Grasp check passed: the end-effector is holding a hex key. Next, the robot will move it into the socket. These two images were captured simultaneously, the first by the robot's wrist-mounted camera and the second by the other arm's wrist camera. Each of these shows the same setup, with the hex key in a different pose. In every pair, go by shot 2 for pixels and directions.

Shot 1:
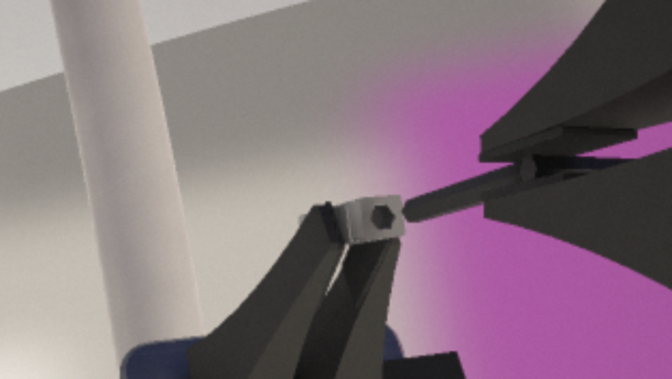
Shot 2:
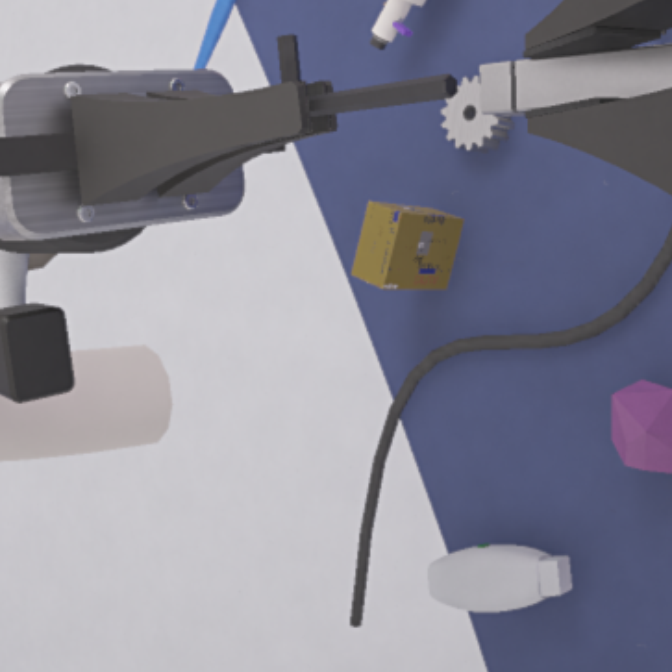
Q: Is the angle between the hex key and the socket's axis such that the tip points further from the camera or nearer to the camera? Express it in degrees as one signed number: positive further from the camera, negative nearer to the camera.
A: -2
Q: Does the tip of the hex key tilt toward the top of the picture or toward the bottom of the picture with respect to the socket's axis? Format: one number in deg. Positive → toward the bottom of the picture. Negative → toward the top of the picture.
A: -2
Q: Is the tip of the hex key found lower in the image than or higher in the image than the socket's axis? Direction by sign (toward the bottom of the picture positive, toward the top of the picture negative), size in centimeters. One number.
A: -0.16
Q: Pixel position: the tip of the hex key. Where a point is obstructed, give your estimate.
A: (451, 85)
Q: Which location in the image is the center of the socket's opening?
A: (494, 90)

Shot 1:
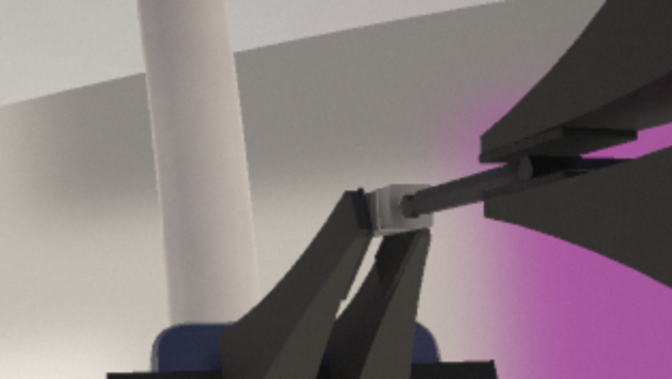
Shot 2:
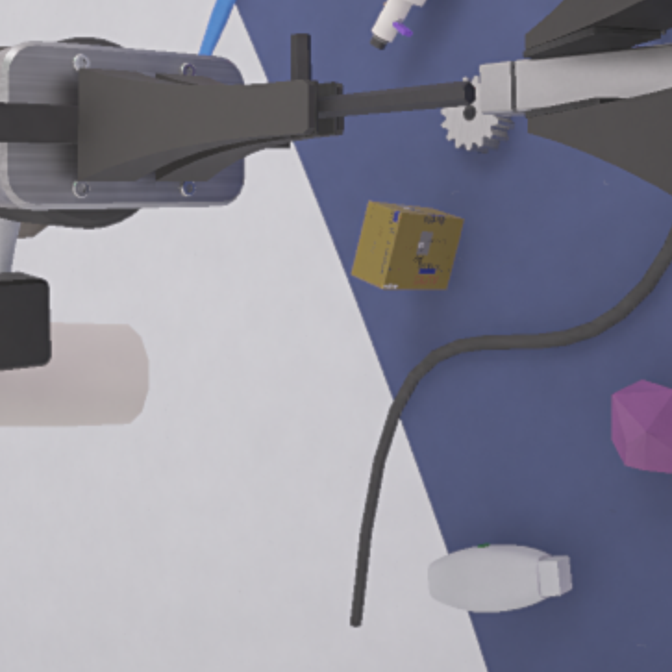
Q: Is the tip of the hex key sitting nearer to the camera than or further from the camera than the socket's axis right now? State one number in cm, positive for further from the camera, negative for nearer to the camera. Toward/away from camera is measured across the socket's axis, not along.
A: 0.00
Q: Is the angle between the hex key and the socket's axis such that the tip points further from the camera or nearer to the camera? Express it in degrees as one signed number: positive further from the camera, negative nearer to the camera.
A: 0
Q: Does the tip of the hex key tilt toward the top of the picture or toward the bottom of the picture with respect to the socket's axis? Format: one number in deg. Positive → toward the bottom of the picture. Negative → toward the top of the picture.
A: 0
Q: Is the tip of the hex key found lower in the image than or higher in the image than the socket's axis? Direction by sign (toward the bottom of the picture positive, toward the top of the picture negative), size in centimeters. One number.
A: 0.00
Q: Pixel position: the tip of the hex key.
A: (470, 93)
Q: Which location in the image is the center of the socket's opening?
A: (494, 90)
